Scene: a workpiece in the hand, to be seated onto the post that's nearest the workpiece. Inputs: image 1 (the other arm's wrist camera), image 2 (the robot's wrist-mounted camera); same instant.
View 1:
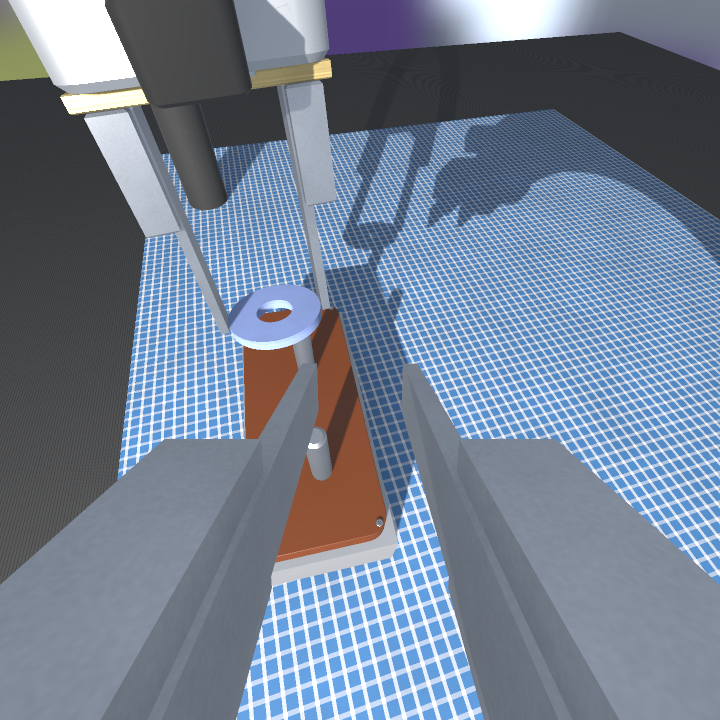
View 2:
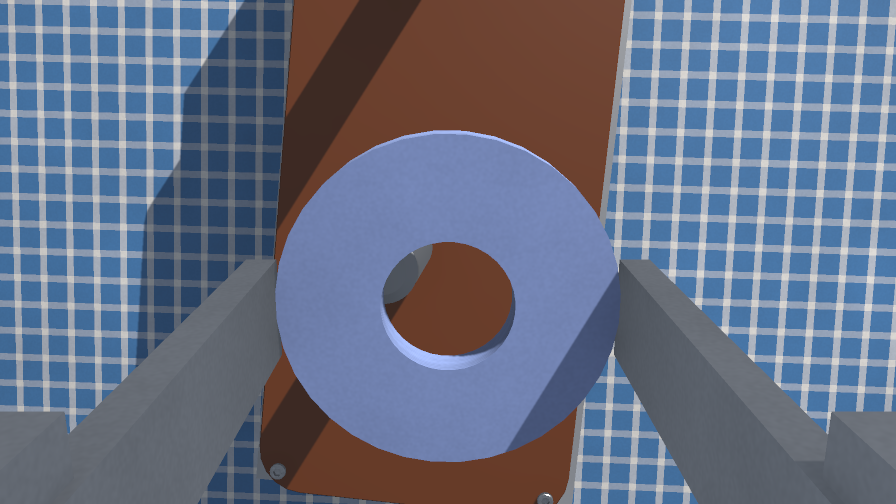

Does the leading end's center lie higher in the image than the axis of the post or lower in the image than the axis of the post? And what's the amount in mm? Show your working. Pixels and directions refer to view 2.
Leading end at [448, 295], post at [382, 271]
Gap along the axis ≈ 5.4 mm
Pushed straight on, it lands at [449, 291]
Its miss has a component of 20.0 px toward the bottom of the picture
Scale that way ≈ 5.47 px/mm
Offset = 20.0 / 5.47 = 3.7 mm
=> 3.7 mm lower

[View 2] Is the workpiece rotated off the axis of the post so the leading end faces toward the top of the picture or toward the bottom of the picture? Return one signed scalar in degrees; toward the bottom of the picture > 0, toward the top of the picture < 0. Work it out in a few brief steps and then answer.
Leading end at [448, 295]
10 mm back along its center line: [448, 314]
If it were straight, that would be at [445, 305]
The difference has a component of 9.9 px toward the bottom of the picture
At about 6.15 px/mm, that's 9.9 / 6.15 = 1.6 mm
Its rear end leans asin(1.6 / 10) = 9° that way, so its leading end points toward the top of the picture
=> -9

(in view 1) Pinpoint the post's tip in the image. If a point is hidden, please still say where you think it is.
[298, 324]

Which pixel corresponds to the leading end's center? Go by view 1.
[277, 318]

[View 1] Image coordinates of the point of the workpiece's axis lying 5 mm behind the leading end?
[275, 312]

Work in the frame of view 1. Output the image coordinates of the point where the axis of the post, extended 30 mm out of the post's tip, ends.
[291, 289]

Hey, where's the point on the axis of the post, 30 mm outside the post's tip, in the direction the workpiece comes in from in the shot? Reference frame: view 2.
[356, 295]

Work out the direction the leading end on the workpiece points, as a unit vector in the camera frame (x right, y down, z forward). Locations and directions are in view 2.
[0.00, -0.25, 0.97]

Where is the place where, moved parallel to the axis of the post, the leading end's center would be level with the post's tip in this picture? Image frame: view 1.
[278, 324]
